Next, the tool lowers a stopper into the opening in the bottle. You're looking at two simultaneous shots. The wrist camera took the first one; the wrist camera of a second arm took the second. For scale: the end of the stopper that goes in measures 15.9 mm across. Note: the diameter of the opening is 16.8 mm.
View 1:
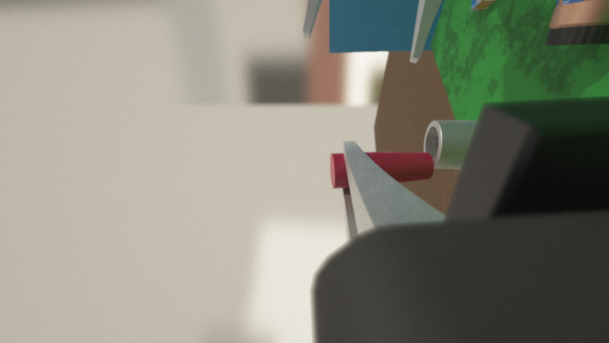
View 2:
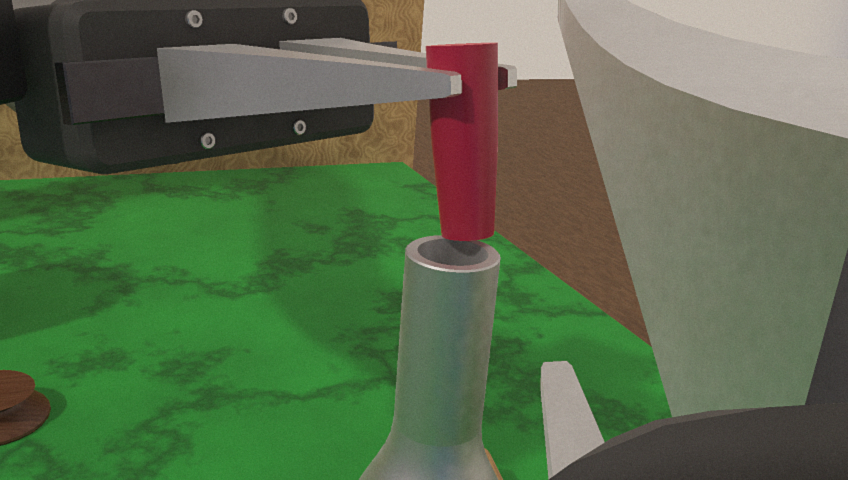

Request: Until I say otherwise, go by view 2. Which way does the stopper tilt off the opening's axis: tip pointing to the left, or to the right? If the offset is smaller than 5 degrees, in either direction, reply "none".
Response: right
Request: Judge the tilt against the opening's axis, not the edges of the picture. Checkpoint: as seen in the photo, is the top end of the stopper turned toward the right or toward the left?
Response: left
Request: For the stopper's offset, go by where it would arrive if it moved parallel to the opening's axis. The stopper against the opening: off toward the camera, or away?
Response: away
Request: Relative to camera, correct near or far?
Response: Near
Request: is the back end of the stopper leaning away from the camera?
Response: yes
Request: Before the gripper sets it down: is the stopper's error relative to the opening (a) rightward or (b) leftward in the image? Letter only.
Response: a
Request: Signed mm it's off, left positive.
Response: -3.1 mm
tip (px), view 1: (426, 165)
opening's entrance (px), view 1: (431, 144)
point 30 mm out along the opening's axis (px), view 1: (366, 143)
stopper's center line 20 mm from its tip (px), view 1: (385, 168)
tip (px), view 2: (467, 234)
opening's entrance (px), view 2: (453, 251)
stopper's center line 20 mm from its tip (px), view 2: (465, 153)
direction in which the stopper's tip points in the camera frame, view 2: [0.04, 0.97, 0.25]
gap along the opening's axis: 1.2 mm
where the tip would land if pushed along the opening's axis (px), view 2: (467, 238)
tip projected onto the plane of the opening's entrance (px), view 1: (429, 165)
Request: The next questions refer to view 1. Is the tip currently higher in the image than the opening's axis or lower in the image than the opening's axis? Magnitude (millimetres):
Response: 10.1 mm lower
